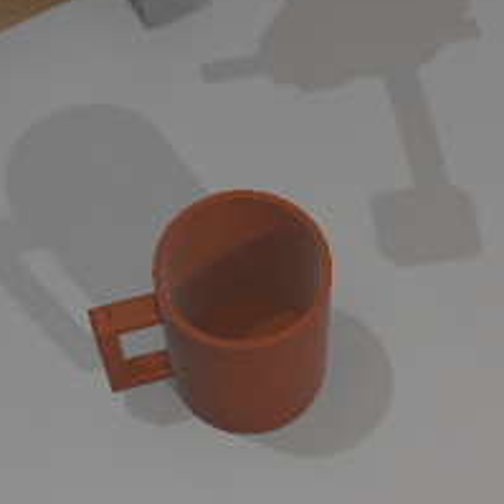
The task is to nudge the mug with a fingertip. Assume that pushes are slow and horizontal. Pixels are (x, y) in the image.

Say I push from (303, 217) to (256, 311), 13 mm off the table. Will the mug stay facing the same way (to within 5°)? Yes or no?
Yes

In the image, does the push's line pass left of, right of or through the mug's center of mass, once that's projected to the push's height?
Through it

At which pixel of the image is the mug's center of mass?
(231, 328)

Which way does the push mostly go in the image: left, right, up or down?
down
